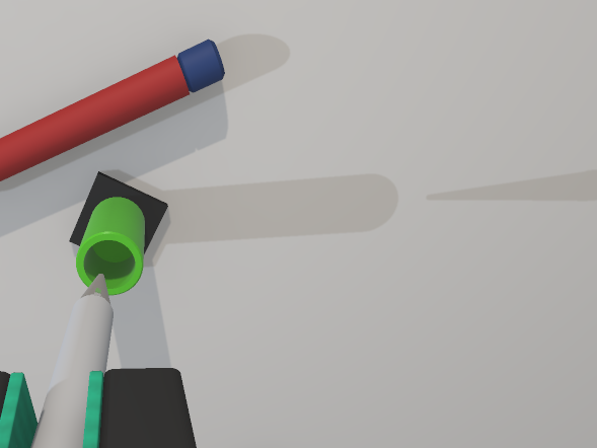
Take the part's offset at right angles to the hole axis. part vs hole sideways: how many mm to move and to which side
1 mm, right

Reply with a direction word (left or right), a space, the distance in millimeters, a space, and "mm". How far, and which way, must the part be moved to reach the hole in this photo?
right 1 mm
